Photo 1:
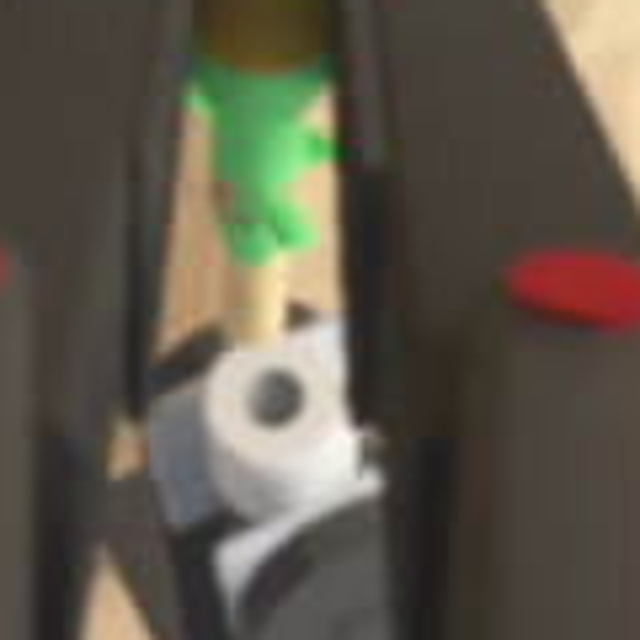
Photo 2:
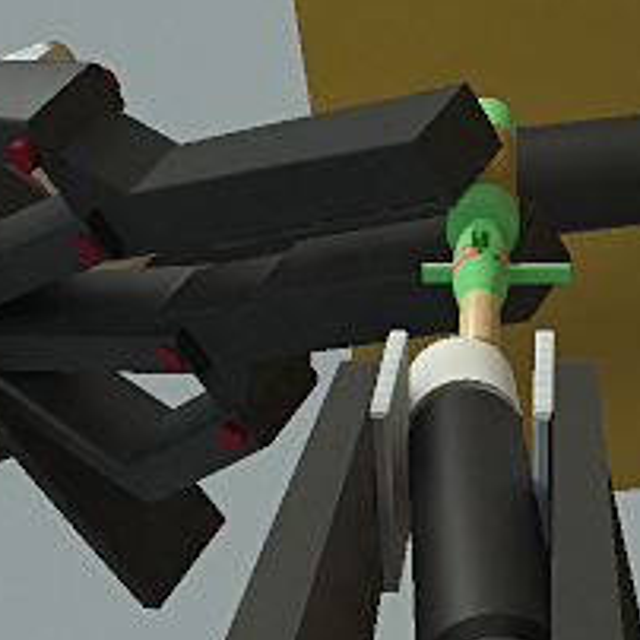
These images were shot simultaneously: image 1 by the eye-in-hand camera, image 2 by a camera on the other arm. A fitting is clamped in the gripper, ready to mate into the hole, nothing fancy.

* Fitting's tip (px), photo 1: (250, 325)
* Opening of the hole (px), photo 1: (274, 397)
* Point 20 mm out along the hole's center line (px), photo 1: (251, 244)
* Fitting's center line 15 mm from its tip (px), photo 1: (256, 174)
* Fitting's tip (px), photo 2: (478, 354)
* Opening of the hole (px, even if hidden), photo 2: (459, 385)
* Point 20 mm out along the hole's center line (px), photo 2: (450, 299)
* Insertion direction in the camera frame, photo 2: [0.11, 0.40, -0.91]
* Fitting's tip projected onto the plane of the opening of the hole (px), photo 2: (483, 385)
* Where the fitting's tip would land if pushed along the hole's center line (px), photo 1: (258, 373)
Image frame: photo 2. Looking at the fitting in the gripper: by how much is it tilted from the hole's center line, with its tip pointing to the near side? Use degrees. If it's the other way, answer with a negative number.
-8
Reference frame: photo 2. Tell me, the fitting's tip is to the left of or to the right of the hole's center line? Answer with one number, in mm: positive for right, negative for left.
2
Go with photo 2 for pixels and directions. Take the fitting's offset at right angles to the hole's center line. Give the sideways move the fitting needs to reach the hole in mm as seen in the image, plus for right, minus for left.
-2 mm
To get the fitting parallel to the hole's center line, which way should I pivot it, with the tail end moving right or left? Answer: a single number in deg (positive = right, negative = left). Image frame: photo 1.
-6
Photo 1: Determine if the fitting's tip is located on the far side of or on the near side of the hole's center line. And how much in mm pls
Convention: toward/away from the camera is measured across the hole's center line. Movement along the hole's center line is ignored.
2 mm to the far side
